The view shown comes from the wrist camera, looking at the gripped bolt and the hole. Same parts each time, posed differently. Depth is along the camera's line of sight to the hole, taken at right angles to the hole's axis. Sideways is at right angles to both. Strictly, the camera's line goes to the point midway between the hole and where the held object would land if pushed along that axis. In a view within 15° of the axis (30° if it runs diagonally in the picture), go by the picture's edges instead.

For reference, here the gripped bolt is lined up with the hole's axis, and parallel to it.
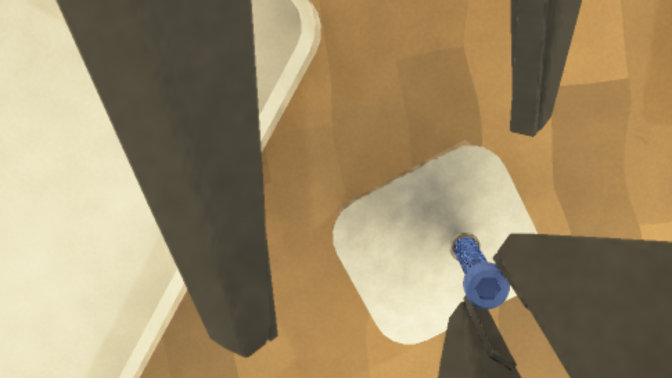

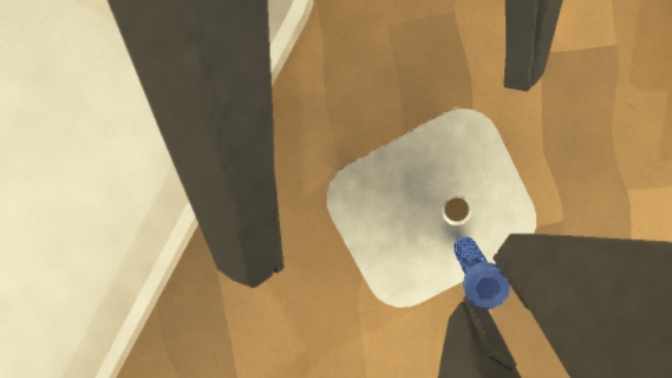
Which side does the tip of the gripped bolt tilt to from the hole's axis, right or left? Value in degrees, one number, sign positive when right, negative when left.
1

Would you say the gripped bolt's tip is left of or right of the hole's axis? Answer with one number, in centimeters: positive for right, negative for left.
0.12

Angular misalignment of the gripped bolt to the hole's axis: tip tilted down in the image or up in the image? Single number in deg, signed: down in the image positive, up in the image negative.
0

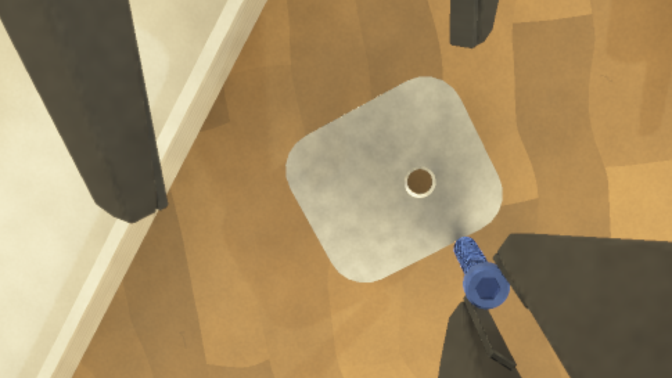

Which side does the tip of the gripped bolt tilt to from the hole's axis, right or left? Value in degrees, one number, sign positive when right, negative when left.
-1

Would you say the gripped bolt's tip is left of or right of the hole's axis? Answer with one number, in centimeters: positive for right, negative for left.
0.96

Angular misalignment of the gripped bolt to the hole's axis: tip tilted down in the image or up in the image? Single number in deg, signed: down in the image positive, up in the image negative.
0

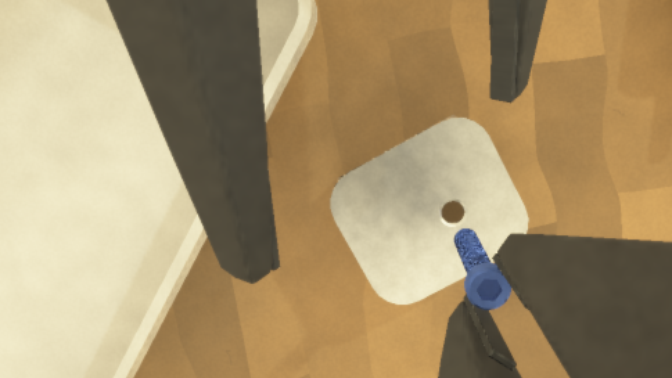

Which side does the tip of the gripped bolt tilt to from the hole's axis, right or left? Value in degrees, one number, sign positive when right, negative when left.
0

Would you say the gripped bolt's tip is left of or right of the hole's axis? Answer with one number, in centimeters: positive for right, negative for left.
0.09

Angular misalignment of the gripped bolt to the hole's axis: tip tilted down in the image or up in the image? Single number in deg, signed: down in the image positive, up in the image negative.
-4

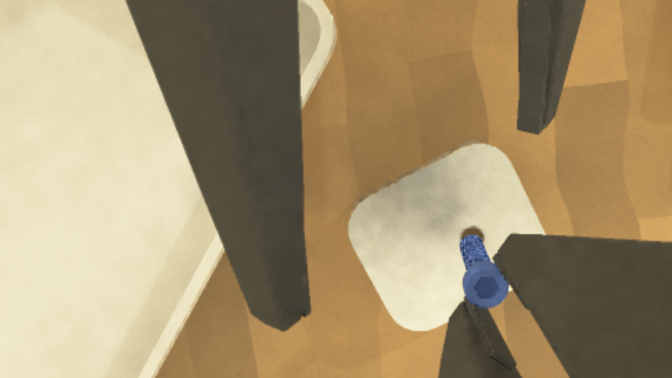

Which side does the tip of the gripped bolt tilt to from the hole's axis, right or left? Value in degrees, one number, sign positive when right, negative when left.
3

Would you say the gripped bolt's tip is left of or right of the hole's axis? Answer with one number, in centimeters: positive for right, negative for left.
-0.19

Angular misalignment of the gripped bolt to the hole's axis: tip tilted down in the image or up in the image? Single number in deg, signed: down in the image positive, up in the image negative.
-1

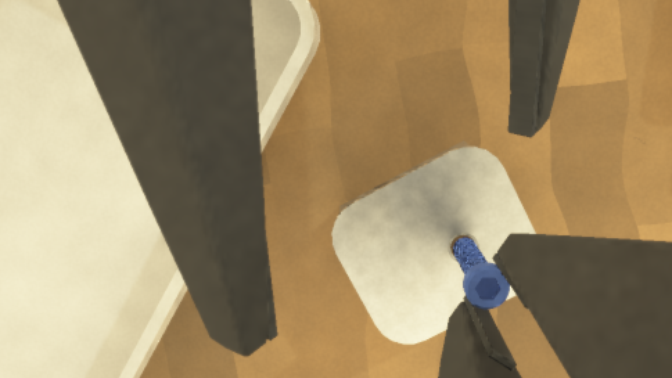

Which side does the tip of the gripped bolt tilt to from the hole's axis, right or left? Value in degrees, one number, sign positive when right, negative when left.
0

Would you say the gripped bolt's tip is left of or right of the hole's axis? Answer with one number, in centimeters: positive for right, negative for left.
0.01

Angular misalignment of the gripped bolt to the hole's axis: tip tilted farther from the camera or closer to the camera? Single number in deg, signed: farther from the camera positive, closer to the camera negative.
0
